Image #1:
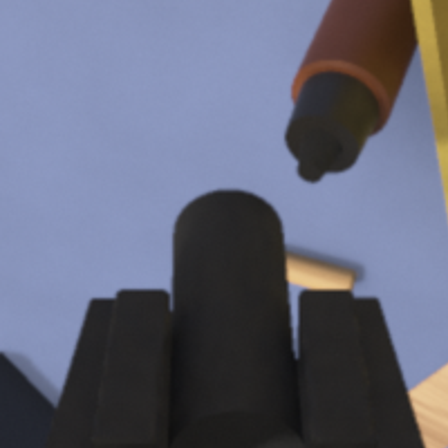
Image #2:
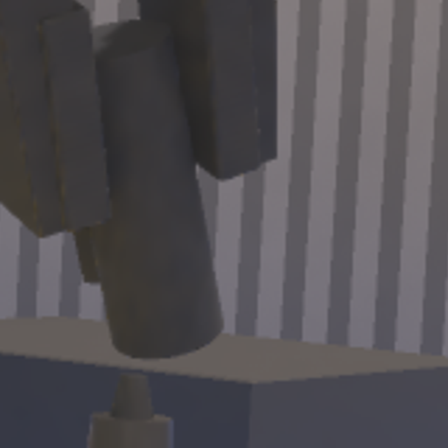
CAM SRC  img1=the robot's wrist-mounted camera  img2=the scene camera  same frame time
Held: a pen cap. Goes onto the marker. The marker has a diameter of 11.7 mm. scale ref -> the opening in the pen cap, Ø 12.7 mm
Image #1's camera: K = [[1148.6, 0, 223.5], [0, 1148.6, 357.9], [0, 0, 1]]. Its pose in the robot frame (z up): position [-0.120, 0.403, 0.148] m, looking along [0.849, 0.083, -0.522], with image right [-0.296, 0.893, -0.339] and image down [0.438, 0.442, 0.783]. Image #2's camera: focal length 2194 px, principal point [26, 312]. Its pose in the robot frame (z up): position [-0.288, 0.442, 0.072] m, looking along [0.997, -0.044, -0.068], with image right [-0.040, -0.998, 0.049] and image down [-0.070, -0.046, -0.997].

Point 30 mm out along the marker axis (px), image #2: [145, 144]
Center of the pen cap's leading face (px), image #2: [168, 334]
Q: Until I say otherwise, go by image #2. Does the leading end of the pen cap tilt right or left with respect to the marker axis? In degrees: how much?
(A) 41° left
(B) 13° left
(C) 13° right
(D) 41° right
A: C
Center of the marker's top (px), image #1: [309, 173]
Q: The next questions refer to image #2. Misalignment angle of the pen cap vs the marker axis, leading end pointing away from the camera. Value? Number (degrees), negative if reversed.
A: +21
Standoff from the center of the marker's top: 4.5 mm
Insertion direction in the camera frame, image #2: [-0.05, 1.00, 0.07]
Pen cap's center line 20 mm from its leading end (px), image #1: [231, 328]
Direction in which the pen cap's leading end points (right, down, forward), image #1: [-0.02, -0.68, 0.73]
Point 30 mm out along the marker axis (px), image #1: [233, 350]
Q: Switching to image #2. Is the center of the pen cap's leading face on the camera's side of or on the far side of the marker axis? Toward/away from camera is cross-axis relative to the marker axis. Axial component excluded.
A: Far side
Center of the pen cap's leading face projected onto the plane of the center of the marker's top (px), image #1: [239, 210]
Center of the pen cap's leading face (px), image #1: [228, 233]
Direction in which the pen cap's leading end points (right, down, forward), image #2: [0.20, 0.89, 0.40]
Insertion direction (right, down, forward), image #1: [0.34, -0.78, 0.52]
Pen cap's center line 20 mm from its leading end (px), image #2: [142, 199]
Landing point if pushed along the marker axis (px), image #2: [166, 367]
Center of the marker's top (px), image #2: [133, 375]
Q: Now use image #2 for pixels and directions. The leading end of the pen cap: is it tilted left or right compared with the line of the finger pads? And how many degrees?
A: 1° right
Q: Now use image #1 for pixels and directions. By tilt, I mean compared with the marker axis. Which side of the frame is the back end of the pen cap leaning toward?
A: Right
